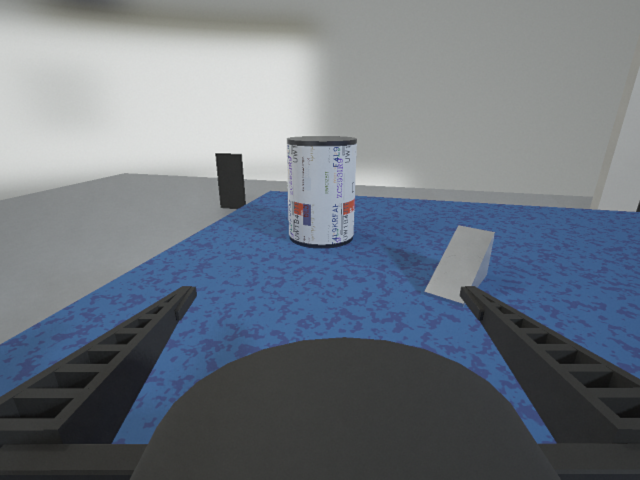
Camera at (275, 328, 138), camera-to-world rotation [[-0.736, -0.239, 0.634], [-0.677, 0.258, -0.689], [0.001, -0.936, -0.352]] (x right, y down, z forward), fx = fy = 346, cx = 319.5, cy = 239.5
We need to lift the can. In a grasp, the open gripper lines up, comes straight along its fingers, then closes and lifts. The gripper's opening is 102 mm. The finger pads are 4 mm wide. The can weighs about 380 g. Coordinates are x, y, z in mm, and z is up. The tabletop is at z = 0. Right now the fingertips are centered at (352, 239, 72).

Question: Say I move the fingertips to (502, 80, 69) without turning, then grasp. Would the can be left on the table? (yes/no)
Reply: yes

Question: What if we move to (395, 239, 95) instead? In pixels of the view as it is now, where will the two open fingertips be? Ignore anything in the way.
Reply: (141, 213) and (372, 213)

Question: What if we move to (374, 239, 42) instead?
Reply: (181, 333) and (403, 333)

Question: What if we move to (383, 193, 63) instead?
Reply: (249, 256) and (436, 256)

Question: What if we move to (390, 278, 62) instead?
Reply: (59, 318) and (320, 318)

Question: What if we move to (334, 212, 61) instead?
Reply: (281, 306) and (524, 306)

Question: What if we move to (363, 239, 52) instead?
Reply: (190, 324) and (429, 324)

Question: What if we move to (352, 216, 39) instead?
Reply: (250, 335) and (468, 335)
